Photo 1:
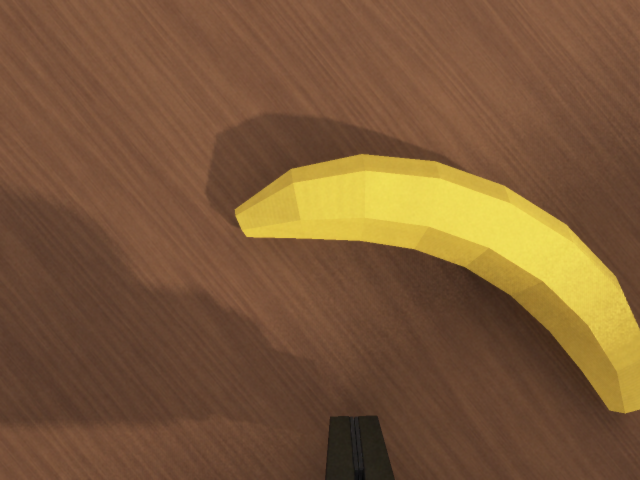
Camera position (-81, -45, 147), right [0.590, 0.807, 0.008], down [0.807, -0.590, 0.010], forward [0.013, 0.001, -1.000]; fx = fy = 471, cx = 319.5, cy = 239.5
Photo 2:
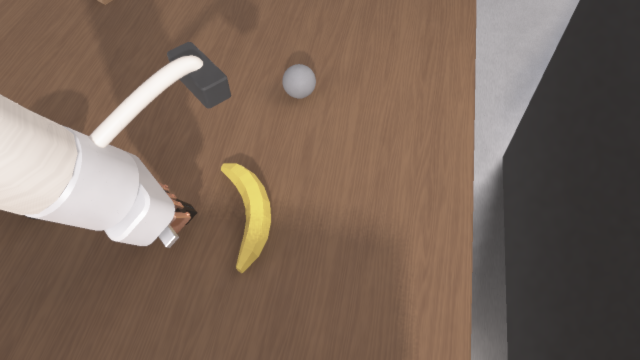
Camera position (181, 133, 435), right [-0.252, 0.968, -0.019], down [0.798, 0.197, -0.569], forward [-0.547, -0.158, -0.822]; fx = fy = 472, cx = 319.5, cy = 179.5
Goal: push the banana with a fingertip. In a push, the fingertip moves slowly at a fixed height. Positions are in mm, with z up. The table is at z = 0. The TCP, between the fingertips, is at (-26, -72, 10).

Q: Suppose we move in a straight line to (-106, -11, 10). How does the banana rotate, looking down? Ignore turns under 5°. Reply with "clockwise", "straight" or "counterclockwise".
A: clockwise

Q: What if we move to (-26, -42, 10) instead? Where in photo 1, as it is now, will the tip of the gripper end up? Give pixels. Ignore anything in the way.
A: (435, 376)

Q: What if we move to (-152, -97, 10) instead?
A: (27, 141)
